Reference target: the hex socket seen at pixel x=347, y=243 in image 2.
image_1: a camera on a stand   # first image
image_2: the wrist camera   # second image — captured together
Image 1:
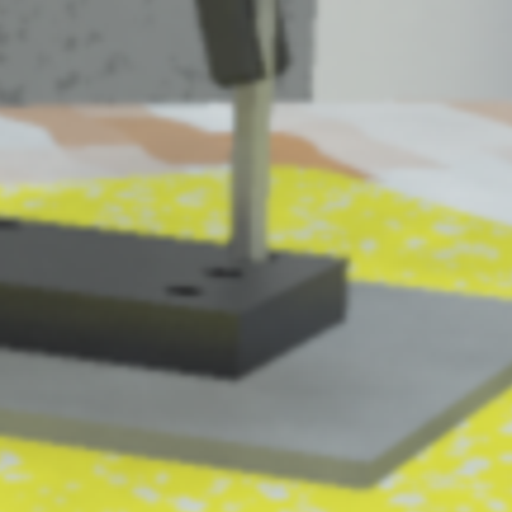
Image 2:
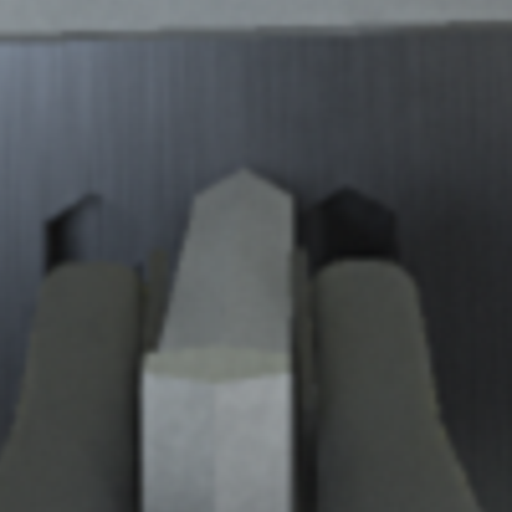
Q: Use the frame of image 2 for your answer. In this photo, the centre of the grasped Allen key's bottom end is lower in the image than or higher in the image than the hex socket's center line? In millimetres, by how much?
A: 2 mm higher
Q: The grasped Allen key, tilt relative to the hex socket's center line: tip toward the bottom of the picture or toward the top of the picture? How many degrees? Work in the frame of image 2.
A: 2° up
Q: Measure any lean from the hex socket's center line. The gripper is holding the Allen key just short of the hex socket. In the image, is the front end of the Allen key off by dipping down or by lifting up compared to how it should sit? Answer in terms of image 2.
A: up
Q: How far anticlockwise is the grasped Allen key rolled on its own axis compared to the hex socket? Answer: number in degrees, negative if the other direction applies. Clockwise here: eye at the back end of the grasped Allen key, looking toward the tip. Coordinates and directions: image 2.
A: -1
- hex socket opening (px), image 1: (222, 273)
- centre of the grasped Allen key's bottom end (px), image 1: (247, 260)
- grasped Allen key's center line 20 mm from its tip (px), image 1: (250, 156)
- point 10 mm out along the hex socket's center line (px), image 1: (225, 221)
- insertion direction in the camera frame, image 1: [-0.04, 0.98, 0.20]
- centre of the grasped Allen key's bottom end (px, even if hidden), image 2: (243, 222)
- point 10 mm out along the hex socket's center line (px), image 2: (354, 264)
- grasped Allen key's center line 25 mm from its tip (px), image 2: (235, 290)
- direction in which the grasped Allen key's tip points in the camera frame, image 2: [0.01, 0.02, 1.00]
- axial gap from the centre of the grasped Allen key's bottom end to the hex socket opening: 1 mm
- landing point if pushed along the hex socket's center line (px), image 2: (243, 220)
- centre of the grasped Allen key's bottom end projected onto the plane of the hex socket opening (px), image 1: (247, 267)
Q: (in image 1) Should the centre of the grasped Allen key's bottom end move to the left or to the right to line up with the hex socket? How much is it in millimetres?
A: 5 mm left
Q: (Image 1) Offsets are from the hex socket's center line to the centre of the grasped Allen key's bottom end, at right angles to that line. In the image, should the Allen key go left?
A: Yes
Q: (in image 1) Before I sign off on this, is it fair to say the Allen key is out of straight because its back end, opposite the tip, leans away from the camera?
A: Yes
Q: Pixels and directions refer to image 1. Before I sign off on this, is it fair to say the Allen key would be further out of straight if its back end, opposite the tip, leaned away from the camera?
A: Yes
